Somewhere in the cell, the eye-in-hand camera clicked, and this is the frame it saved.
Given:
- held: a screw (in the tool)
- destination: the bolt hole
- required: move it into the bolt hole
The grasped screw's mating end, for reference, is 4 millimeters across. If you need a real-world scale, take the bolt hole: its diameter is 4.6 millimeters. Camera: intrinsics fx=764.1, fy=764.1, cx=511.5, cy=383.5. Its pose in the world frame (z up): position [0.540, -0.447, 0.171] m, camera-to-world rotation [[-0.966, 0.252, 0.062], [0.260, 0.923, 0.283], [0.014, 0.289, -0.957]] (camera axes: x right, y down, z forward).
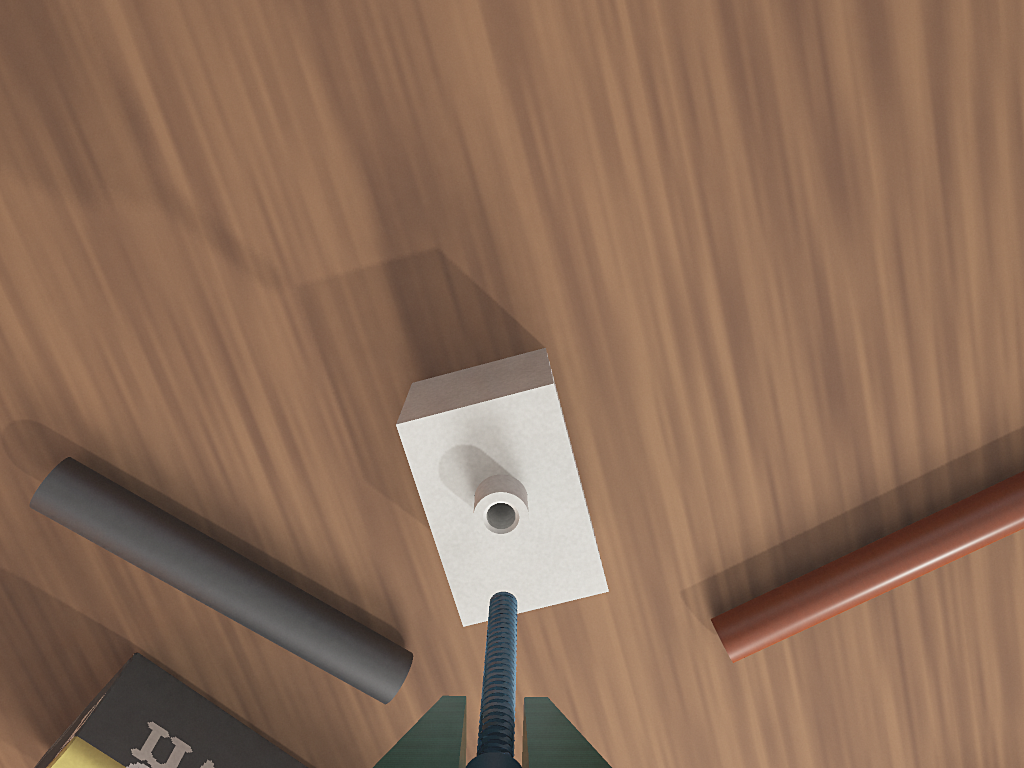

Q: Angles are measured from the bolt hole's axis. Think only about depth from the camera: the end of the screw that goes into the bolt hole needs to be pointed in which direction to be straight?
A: Away from the camera
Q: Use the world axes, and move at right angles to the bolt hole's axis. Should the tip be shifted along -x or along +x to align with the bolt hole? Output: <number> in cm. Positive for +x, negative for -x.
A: -0.1
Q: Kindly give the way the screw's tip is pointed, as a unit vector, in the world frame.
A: [-0.04, -0.02, -1.00]
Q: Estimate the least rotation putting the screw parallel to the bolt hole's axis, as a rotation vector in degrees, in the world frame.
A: [1, -2, 0]
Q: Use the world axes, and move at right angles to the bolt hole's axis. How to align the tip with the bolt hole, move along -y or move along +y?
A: -y
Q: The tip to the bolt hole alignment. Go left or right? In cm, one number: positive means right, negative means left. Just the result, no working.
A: 0.0
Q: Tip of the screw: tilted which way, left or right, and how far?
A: 2° to the right
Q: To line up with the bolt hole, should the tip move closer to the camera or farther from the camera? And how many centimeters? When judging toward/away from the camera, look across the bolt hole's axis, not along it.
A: Closer, 0.5 cm
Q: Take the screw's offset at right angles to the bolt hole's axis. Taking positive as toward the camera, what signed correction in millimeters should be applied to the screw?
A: +5 mm
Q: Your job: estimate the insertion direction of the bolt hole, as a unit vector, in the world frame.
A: [0.00, 0.00, -1.00]
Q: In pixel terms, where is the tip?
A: [503, 602]
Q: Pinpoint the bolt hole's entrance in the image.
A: [501, 517]
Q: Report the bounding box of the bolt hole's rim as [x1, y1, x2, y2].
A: [486, 504, 515, 530]
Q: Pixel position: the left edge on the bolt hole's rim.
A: [486, 517]
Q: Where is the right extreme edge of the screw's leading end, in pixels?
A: [517, 602]
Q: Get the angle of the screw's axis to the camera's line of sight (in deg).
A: 34°
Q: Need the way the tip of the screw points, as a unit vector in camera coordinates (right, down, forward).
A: [0.02, -0.32, 0.95]
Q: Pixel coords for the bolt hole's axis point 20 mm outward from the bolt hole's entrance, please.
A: [501, 586]
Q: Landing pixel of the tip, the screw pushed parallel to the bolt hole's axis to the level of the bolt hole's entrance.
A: [503, 543]
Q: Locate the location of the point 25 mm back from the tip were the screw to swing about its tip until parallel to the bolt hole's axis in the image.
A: [504, 735]
